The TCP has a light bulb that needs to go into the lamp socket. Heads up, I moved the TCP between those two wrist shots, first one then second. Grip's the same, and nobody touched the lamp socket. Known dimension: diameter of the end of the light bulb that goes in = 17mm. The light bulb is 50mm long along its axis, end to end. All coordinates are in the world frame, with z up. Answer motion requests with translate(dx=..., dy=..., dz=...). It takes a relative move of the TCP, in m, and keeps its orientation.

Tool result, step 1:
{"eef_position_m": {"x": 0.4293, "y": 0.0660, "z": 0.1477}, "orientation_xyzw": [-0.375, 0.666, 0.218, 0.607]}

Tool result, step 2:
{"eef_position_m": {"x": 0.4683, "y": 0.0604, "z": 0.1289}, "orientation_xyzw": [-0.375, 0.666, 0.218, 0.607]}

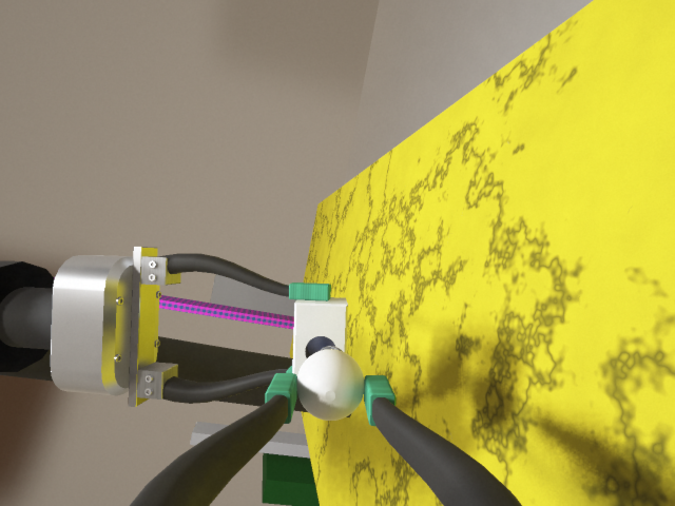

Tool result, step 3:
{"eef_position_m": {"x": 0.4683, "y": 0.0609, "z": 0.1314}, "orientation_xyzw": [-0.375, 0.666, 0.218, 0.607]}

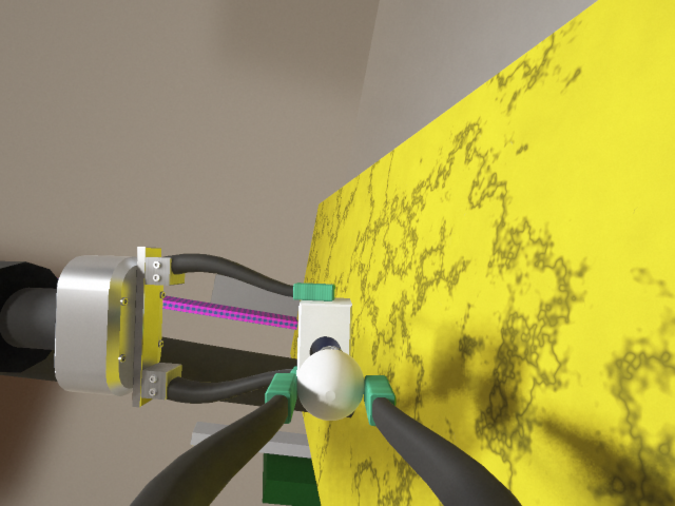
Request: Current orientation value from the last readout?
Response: [-0.375, 0.666, 0.218, 0.607]
